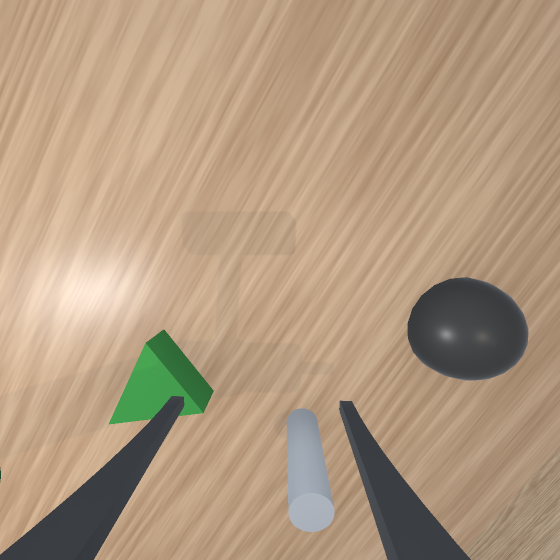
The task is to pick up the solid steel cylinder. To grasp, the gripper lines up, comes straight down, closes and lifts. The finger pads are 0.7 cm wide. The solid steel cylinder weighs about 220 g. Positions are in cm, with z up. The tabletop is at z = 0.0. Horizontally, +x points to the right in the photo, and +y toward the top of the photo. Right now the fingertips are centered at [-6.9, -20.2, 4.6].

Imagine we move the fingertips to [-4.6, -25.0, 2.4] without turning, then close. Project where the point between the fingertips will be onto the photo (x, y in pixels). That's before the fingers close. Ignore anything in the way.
[298, 447]

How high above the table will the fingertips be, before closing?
2.4 cm

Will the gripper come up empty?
No

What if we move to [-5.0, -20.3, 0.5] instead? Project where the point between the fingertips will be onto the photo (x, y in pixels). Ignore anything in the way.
[292, 368]

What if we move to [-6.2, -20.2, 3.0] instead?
[275, 386]

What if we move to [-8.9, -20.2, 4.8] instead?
[225, 405]
